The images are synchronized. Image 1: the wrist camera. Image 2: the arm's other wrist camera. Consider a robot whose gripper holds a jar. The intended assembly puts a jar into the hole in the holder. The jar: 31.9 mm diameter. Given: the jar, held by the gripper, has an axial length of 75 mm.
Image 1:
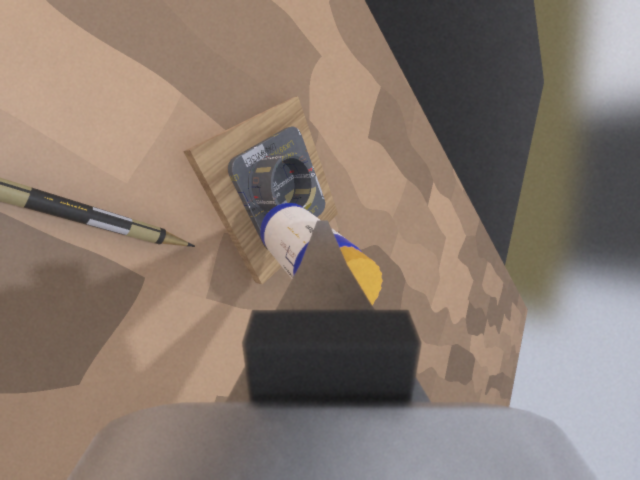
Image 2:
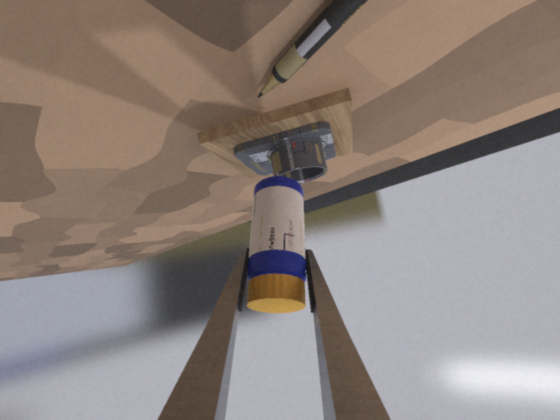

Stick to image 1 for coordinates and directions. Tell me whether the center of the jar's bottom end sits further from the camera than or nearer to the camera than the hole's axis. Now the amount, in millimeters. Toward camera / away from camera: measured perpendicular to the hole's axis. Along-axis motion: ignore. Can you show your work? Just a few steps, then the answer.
Image 1: leading end at x=285, y=227, hole at x=295, y=184
Image 2: leading end at x=278, y=189, hole at x=301, y=176
Let g be the gap along the axis, d the offset away from image 1's camera, and s the offset downward in image 1
s ≈ 27.1 mm
In image 1 it looks -6.7 mm out along the axis: 0.69 g + 0.72 d - 0.06 s = -6.7
In image 2 it looks 5.5 mm out along the axis: 0.96 g + 0.25 d - 0.11 s = 5.5
Solving: g = 14.2 mm, d = -20.7 mm
Answer: 20.7 mm nearer

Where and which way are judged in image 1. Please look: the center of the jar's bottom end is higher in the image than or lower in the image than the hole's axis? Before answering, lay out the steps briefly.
Leading end at x=285, y=227, hole at x=295, y=184
Gap along the axis ≈ 14.3 mm
Pushed straight in, it lands at x=269, y=225
Its miss has a component of 42.3 px toward the bottom of the picture
Scale that way ≈ 1.56 px/mm
Offset = 42.3 / 1.56 = 27.1 mm
Answer: Lower

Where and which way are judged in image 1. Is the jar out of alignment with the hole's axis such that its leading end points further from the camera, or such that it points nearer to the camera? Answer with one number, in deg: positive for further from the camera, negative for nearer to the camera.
+19

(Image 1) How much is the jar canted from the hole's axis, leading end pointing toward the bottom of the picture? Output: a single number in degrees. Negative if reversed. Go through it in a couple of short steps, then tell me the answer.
Leading end at x=285, y=227
20 mm back along its center line: x=298, y=240
If it were straight, that would be at x=309, y=230
The difference has a component of 9.9 px toward the bottom of the picture
At about 1.81 px/mm, that's 9.9 / 1.81 = 5.5 mm
Its rear end leans asin(5.5 / 20) = 16° that way, so its leading end points toward the top of the picture
Answer: -16

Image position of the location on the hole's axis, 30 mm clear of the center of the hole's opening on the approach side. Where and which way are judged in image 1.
x=329, y=183

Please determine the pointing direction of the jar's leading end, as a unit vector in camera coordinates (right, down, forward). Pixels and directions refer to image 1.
[-0.45, -0.38, 0.81]

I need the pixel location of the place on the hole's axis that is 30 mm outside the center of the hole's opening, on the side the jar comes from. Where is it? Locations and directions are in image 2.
x=308, y=214

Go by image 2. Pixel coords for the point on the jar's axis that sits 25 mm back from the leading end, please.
x=277, y=222

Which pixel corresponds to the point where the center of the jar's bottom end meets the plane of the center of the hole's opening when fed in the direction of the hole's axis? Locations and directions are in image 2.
x=274, y=168

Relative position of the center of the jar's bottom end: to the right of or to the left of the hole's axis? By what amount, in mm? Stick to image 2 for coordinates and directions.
17.5 mm left

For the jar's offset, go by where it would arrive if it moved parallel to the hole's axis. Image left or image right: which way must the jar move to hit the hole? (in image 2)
Image right
